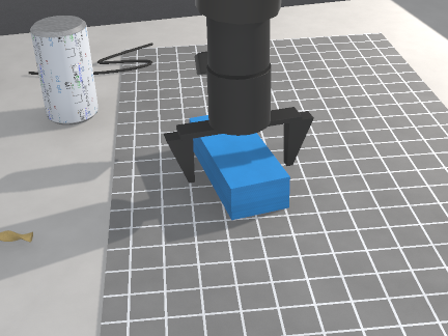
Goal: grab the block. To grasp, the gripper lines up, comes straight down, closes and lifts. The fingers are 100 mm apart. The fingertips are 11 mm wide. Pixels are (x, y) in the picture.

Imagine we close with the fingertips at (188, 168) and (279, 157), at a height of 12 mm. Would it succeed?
Yes
